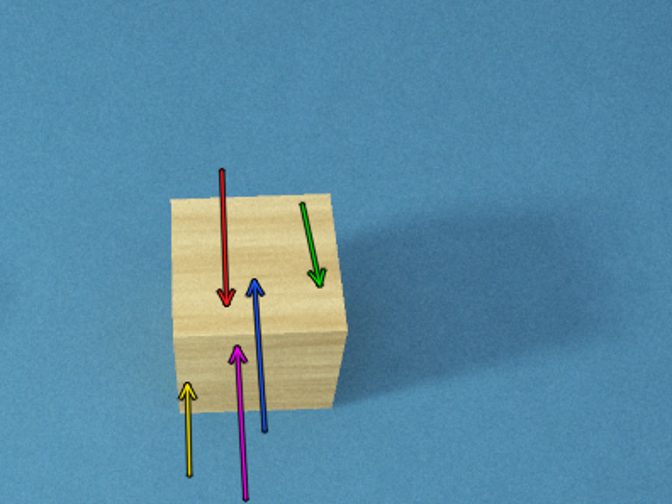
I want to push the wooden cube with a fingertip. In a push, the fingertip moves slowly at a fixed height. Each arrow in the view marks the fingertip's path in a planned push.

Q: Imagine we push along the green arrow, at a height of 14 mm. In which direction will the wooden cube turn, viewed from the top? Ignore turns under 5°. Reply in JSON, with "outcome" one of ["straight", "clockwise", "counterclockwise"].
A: {"outcome": "clockwise"}
